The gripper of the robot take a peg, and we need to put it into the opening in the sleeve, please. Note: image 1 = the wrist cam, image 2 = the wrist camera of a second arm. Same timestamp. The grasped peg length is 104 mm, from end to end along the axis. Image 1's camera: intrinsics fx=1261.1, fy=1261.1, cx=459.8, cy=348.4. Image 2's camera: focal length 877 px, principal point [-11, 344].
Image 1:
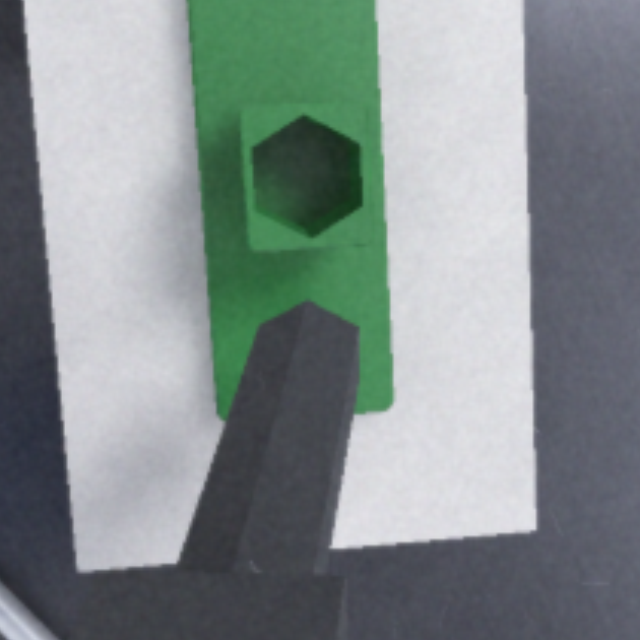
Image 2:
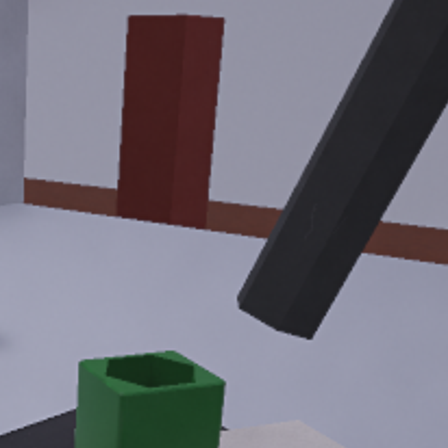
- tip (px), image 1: [310, 351]
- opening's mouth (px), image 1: [307, 177]
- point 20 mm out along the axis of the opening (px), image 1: [315, 182]
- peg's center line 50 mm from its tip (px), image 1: [262, 539]
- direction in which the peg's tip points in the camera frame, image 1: [0.01, -0.47, 0.88]
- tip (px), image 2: [273, 318]
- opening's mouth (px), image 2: [150, 370]
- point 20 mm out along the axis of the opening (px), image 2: [157, 275]
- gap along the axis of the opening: 0.94 cm
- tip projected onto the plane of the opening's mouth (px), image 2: [268, 360]
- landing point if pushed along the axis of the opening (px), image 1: [306, 341]
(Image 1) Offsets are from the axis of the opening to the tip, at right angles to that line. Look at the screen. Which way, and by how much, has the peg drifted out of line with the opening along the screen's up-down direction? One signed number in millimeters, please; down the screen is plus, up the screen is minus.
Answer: +27.2 mm
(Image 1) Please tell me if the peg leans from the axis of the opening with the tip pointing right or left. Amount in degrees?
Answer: right, 10.1°
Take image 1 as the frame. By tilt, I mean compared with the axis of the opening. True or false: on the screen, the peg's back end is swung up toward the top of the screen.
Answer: False
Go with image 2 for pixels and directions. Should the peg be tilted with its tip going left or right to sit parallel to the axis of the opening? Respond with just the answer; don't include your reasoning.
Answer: right
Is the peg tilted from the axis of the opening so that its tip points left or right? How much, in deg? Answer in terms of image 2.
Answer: left, 20.7°
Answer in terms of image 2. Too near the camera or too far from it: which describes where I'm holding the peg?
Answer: Too far from it.
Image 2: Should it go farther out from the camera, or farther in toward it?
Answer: Farther in toward the camera, 13.9 mm.
